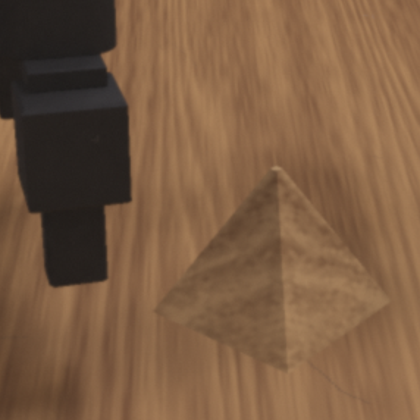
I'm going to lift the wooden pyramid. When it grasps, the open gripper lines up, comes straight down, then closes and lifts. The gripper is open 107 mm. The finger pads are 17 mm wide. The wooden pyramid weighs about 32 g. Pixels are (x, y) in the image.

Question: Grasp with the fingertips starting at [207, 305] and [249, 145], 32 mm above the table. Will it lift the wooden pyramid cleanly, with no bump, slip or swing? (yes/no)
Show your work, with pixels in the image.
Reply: Way in: clear.
The fingers overlap it by 12 mm from their tips.
They meet a corner or a slope.
That's too steep for friction to hold.
Answer: no
